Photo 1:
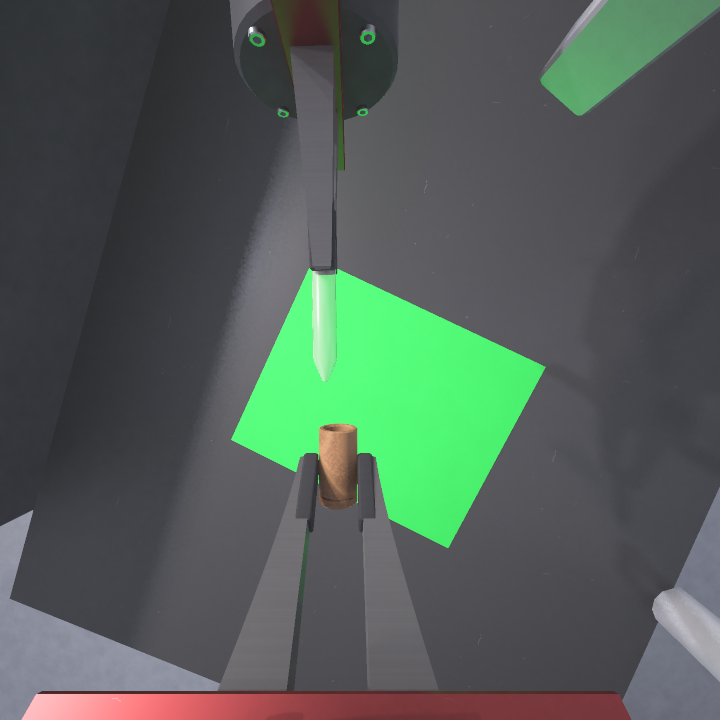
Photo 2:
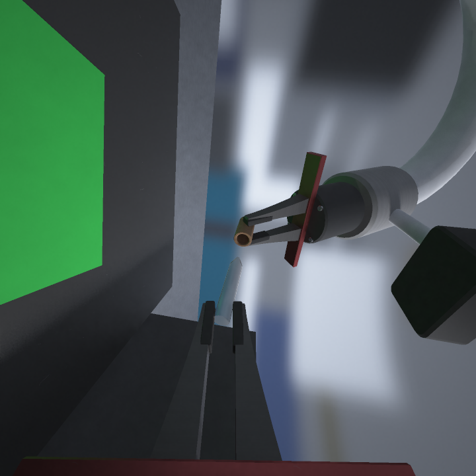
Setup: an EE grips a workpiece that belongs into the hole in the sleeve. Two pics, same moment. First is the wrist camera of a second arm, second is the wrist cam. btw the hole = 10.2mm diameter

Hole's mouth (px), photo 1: (338, 427)
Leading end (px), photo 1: (325, 381)
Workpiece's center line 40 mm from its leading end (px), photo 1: (323, 279)
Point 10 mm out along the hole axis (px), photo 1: (338, 401)
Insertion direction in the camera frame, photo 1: [0.00, 1.00, 0.00]
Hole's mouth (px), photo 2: (242, 239)
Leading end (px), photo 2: (238, 258)
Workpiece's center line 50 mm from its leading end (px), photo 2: (222, 316)
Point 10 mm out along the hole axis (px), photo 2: (240, 246)
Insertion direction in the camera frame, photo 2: [0.20, -0.55, 0.81]
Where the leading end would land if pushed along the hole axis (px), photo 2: (241, 244)
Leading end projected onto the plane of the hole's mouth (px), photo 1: (325, 427)
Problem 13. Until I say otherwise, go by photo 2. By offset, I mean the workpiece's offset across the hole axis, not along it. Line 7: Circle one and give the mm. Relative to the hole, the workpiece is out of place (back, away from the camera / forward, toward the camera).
Back, away from the camera, 4.9 mm
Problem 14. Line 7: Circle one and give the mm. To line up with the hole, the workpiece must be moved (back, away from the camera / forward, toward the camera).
Forward, toward the camera, 4.9 mm
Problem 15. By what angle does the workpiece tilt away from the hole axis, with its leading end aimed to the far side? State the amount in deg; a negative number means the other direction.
-1
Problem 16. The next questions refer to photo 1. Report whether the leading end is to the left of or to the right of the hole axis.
Left
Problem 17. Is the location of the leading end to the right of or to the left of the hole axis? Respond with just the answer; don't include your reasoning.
Left
